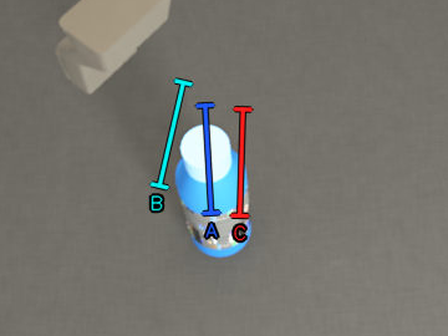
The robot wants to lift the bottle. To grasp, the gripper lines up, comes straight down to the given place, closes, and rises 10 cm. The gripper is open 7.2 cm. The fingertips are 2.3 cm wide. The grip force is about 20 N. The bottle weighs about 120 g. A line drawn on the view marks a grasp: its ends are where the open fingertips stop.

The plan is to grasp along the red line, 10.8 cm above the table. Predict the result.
It slips out as the fingers close.
